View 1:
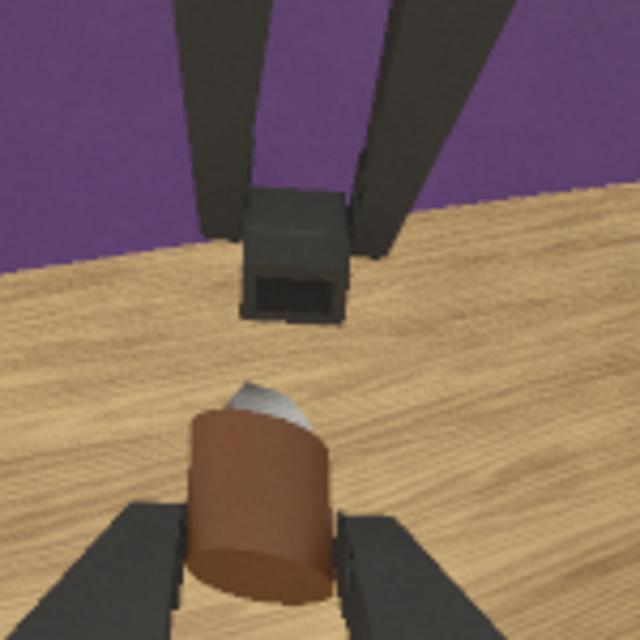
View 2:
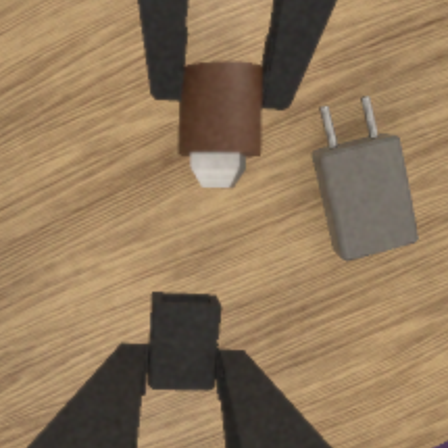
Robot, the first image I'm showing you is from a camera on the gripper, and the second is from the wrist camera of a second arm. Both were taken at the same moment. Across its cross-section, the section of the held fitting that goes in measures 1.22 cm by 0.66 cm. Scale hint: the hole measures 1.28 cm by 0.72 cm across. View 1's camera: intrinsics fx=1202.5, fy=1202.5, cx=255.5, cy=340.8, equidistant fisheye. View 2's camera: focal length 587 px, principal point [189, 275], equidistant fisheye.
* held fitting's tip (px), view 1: [260, 395]
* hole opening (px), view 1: [294, 295]
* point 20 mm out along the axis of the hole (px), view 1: [294, 378]
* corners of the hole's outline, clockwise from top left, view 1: [256, 276], [335, 281], [330, 315], [254, 310]
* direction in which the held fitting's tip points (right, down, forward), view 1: [0.00, -0.74, 0.67]
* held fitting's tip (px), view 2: [217, 187]
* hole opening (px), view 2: [185, 298]
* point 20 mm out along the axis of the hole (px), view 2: [191, 223]
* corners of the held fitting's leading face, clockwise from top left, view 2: [202, 187], [229, 187], [233, 188], [206, 187]
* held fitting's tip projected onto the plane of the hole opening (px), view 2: [208, 305]
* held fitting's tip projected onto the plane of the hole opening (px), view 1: [264, 267]

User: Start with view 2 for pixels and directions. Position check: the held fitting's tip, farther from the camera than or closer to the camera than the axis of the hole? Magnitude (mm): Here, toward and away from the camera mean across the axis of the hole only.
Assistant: closer, 5 mm

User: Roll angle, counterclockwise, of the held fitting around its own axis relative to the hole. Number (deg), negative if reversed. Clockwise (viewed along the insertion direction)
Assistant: -25

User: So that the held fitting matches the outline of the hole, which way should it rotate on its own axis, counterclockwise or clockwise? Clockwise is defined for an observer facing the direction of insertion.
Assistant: counterclockwise

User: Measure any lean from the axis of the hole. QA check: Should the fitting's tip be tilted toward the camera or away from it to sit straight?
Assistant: The tip should be tilted 7° away from the camera.

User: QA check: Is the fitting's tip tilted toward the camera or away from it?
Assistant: The tip is tilted 7° toward the camera.

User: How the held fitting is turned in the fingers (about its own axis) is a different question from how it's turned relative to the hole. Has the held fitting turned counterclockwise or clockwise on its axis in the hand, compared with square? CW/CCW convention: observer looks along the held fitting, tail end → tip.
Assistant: clockwise

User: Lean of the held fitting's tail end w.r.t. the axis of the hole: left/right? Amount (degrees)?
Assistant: left, 3 degrees

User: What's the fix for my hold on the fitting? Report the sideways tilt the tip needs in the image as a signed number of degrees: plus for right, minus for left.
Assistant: -3°
